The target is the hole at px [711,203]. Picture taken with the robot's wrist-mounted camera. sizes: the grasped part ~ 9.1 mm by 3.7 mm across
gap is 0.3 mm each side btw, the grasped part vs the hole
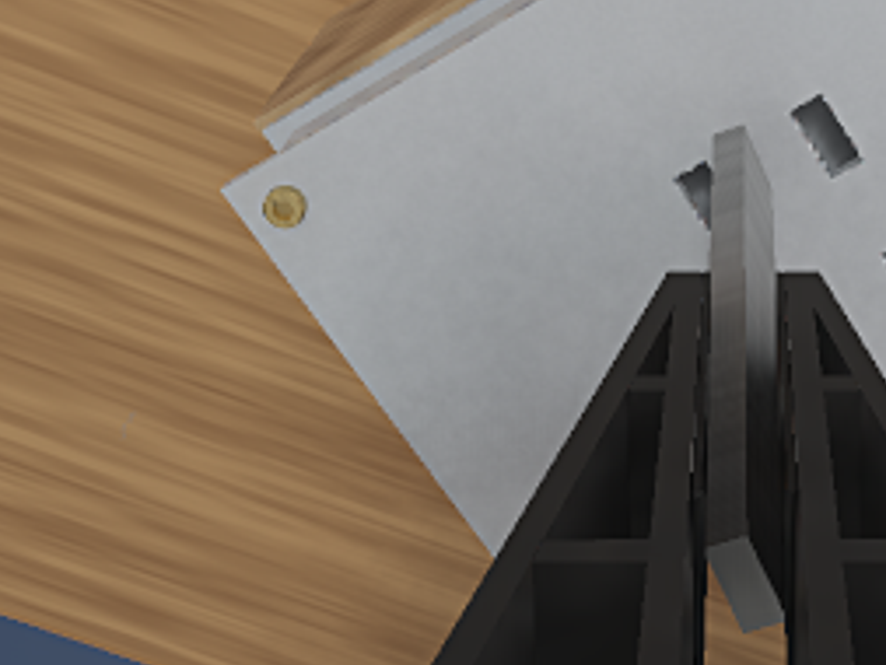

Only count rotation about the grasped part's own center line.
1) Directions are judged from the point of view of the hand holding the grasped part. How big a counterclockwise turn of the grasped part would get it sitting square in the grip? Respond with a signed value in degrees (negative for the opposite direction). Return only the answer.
-21

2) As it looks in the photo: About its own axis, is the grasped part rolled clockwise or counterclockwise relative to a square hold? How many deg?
counterclockwise, 21°

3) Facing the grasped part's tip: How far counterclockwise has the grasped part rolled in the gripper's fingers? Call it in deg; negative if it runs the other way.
-21
